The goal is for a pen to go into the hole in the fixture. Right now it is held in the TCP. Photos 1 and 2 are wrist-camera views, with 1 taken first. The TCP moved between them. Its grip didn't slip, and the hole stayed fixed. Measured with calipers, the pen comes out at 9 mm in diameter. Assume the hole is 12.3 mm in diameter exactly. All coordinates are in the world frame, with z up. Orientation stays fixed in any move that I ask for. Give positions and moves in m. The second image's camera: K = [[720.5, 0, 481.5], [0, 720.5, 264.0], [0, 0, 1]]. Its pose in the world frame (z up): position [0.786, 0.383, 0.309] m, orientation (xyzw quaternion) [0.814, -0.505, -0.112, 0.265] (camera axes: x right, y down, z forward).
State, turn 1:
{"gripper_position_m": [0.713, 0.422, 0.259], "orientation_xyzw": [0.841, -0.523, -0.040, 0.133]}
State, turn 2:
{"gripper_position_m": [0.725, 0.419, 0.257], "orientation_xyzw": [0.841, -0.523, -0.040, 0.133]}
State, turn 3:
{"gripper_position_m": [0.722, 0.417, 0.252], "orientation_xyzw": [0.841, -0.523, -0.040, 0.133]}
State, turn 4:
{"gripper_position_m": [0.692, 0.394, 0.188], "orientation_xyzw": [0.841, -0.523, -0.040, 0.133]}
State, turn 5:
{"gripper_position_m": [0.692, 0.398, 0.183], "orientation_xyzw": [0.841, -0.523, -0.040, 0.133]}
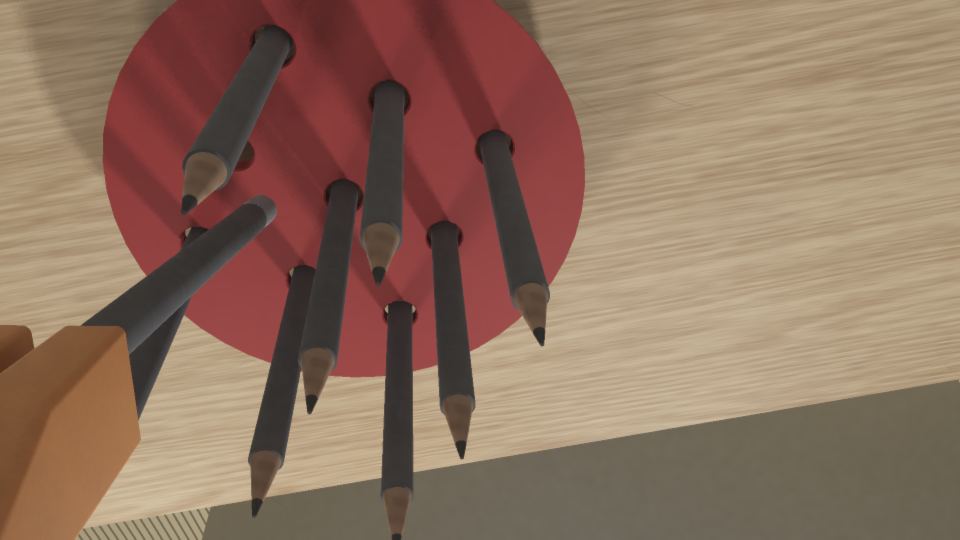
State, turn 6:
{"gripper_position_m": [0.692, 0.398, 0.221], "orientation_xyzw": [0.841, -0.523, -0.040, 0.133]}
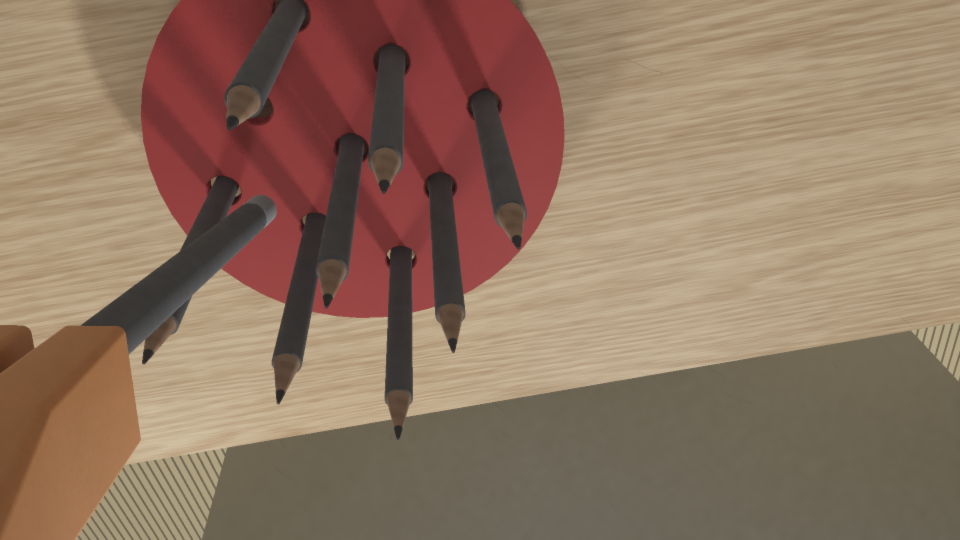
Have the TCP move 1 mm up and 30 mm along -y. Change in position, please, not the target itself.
[0.000, -0.030, 0.001]

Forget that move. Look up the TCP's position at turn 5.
[0.692, 0.398, 0.183]

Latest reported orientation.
[0.841, -0.523, -0.040, 0.133]
